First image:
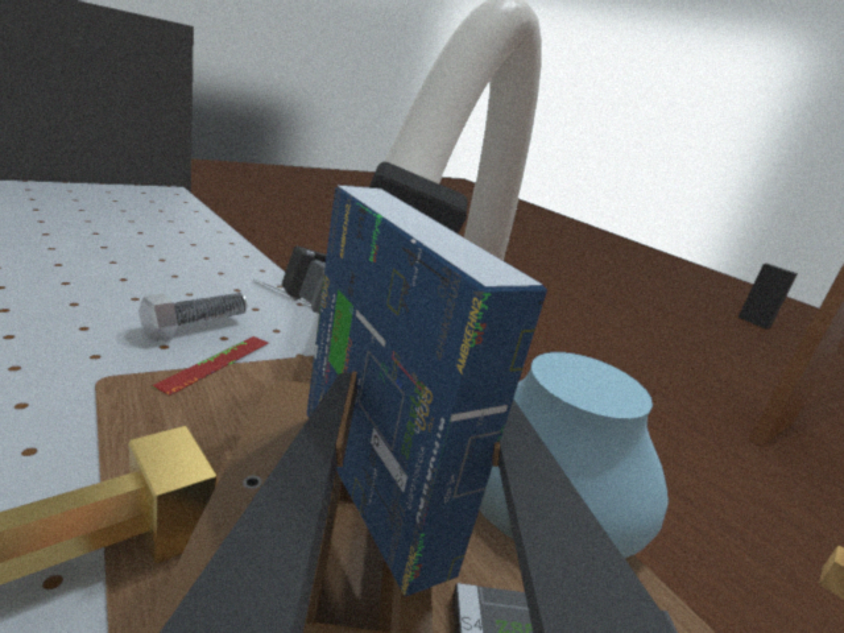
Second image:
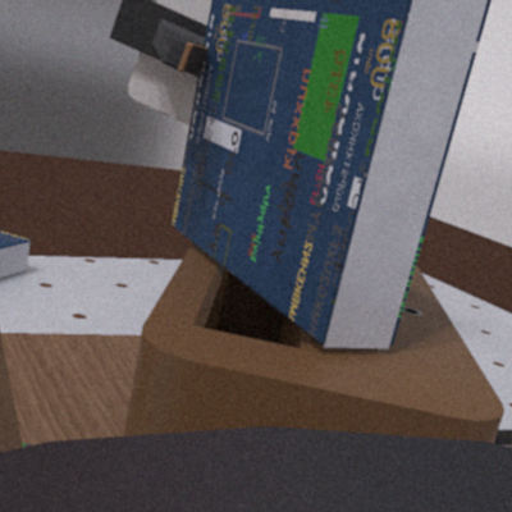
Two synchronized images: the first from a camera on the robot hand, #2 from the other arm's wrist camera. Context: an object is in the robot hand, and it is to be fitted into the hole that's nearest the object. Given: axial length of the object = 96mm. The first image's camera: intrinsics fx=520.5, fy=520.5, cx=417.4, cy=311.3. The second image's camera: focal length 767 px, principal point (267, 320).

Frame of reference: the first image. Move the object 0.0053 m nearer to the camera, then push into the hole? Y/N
No. Turn the object 29° clockwise, as seen from its top. Then make that move, and slide it straight in.

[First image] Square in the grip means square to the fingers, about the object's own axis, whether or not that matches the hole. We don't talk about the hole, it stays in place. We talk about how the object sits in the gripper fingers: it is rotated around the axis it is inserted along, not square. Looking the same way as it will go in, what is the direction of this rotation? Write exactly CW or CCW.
CCW

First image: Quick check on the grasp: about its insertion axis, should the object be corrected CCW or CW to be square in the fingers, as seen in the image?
CW
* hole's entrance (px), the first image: (368, 499)
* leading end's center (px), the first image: (369, 484)
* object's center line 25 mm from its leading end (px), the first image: (381, 427)
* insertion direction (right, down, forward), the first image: [-0.19, 0.90, 0.39]
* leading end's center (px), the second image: (263, 278)
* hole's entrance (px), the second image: (262, 278)
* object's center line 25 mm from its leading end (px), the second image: (285, 182)
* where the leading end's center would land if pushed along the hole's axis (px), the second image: (262, 284)
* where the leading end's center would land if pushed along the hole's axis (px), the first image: (369, 488)
